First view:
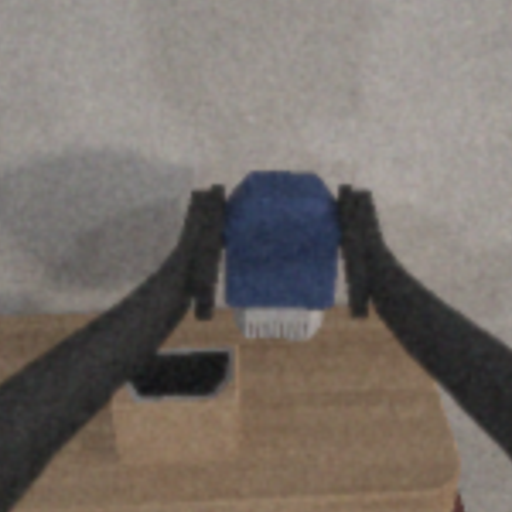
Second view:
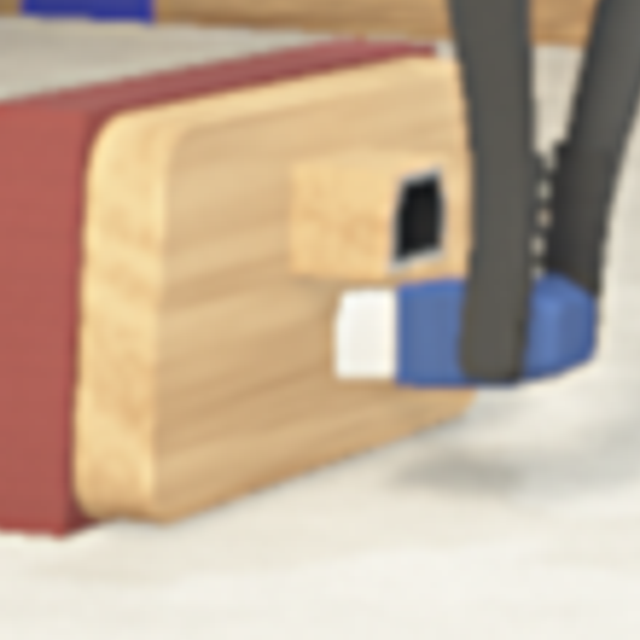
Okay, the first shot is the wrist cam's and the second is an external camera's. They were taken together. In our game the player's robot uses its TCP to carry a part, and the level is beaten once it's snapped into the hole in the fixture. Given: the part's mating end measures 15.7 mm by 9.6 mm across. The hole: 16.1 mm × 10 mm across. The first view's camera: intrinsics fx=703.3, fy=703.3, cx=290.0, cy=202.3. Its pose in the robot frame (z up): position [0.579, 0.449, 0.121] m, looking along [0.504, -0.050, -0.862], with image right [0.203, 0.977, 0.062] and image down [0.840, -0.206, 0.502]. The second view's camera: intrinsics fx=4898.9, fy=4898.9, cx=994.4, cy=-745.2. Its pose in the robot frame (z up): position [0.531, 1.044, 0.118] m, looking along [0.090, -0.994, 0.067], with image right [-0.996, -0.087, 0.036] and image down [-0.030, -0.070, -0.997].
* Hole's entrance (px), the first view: (178, 373)
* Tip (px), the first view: (277, 320)
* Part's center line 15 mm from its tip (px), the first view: (280, 254)
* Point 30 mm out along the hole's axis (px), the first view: (163, 217)
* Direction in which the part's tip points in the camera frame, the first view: [-0.04, 0.83, 0.56]
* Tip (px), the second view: (364, 330)
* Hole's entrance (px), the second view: (418, 217)
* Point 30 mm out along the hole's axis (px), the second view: (637, 234)
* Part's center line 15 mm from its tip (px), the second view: (473, 331)
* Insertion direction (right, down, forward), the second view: [-0.95, -0.01, 0.30]
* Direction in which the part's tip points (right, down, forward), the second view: [-0.95, 0.06, 0.32]
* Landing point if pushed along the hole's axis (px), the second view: (359, 329)
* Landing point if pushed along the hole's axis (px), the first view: (277, 323)
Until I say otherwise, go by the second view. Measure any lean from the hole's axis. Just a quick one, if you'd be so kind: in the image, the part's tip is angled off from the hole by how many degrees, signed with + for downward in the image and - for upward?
+4°
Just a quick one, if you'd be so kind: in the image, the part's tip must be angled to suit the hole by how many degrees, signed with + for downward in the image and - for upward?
-4°
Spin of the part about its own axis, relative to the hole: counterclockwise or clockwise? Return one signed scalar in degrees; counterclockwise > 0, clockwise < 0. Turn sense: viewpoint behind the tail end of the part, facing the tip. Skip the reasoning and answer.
-3
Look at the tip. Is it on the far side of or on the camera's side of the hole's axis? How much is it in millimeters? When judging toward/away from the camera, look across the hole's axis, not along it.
14.8 mm to the camera's side
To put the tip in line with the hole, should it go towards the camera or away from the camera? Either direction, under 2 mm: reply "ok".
Away
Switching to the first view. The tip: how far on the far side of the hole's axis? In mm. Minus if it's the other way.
11.3
